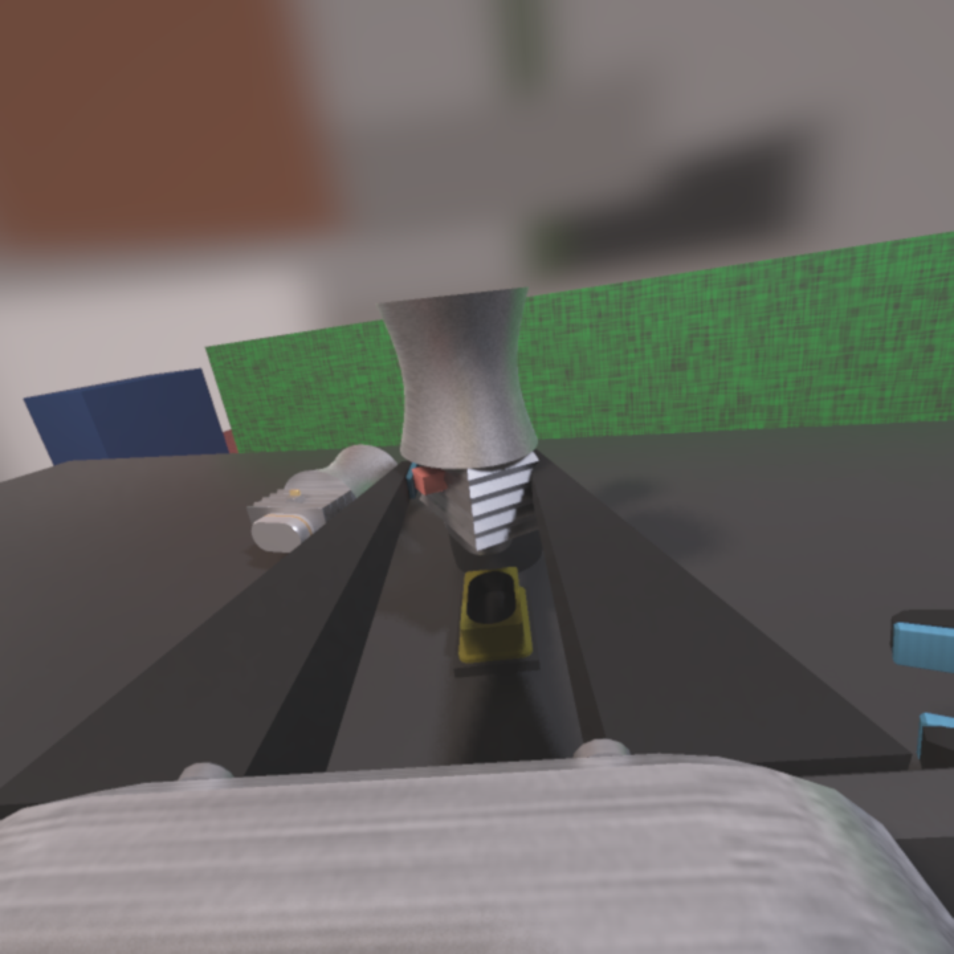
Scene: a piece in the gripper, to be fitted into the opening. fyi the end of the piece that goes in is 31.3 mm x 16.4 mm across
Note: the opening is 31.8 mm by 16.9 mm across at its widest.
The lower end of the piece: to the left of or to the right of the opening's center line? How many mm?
1.3 mm left

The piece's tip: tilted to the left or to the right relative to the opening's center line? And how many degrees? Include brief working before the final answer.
Tip at (477, 535)
50 mm back along its center line: (461, 392)
If it were straight, that would be at (455, 392)
The difference has a component of 6.1 px to the right
At about 3.21 px/mm, that's 6.1 / 3.21 = 1.9 mm
Its top leans asin(1.9 / 50) = 2° that way, so its tip points to the left
Final answer: 2 degrees left

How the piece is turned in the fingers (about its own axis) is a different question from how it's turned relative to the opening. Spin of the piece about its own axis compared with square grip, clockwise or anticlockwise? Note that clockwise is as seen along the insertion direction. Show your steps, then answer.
Across its tip, its midline runs from (457, 541) to (497, 528)
Square in the fingers, that would run from (455, 536) to (500, 533)
So it's rolled about 28° anticlockwise
Final answer: Anticlockwise

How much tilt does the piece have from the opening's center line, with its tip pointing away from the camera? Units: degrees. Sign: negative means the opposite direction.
2

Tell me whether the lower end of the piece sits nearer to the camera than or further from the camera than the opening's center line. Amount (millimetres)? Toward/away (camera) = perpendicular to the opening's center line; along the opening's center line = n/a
7.1 mm further

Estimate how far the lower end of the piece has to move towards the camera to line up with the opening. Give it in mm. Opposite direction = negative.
7.1

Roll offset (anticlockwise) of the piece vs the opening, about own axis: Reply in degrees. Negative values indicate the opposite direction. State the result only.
28

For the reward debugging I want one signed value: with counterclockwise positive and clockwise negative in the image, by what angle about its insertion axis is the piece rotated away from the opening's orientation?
28°
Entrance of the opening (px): (491, 595)
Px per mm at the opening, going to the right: 2.9
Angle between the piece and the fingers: 90 degrees
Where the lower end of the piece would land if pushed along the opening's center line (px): (485, 584)
